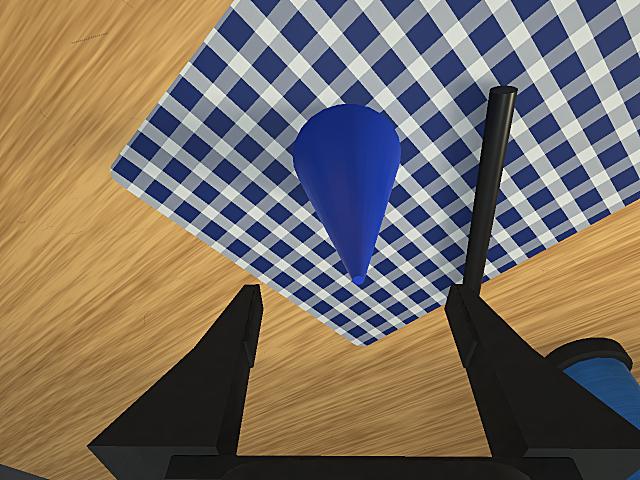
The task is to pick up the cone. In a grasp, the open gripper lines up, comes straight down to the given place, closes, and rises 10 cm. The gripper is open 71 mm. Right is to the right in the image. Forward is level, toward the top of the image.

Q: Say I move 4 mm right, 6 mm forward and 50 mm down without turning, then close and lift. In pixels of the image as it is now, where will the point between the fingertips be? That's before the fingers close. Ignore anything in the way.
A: [357, 211]

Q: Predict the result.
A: The fingers miss it, and close on air.

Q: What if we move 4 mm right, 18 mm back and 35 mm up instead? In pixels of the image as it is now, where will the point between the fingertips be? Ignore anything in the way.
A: [370, 409]

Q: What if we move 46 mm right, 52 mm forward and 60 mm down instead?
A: [460, 106]

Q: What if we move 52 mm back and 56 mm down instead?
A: [343, 287]

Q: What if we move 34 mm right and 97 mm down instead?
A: [401, 175]

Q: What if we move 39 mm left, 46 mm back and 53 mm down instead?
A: [275, 283]

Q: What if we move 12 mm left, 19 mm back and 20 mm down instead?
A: [322, 292]
